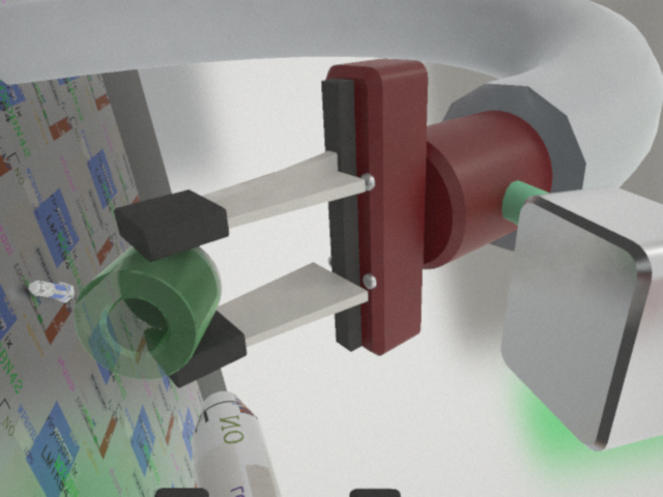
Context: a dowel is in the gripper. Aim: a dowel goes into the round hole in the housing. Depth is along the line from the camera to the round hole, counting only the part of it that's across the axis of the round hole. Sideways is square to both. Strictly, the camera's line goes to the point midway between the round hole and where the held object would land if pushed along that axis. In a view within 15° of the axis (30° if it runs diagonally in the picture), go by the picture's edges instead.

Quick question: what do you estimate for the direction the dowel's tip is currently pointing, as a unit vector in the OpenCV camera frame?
[-0.33, -0.47, 0.81]
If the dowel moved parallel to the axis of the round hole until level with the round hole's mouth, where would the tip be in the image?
(233, 369)
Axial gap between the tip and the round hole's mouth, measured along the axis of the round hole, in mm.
13 mm
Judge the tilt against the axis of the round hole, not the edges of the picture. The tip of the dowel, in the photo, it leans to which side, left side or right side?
left
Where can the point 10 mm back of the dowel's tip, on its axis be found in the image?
(228, 443)
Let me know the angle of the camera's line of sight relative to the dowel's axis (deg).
46.8
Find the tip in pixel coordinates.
(220, 405)
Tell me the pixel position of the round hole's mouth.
(135, 328)
